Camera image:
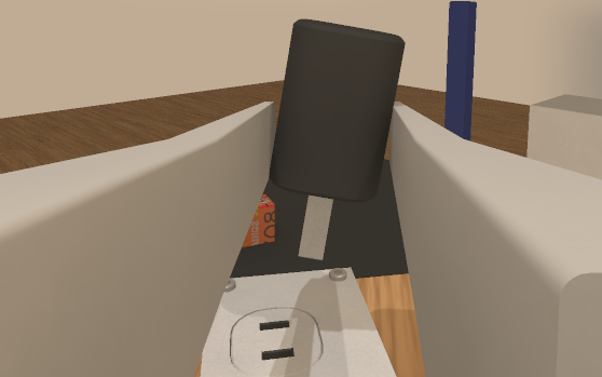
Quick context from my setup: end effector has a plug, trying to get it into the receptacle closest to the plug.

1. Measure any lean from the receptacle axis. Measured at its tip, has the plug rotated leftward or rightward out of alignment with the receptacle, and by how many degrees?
Leftward, 9°
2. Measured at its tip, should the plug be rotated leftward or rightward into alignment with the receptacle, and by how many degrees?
Rightward, 9°
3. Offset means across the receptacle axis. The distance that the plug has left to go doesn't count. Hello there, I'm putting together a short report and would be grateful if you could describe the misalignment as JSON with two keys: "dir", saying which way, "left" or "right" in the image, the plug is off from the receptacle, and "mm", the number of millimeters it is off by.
{"dir": "right", "mm": 9.7}
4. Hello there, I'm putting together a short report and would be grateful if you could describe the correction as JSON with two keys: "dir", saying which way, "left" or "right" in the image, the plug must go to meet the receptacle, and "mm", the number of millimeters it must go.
{"dir": "left", "mm": 9.7}
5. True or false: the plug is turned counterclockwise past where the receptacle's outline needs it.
False
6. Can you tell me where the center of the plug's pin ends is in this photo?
(312, 247)
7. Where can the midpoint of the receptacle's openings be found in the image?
(276, 339)
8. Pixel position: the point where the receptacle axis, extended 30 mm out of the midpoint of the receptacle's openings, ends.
(275, 233)
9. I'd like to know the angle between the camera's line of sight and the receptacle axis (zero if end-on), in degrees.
56
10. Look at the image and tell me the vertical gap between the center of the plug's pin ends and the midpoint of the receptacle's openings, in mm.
25.5
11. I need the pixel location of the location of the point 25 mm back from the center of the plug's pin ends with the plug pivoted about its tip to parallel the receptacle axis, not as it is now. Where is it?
(312, 156)
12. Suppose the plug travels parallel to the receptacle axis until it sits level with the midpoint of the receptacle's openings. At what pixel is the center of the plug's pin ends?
(311, 335)
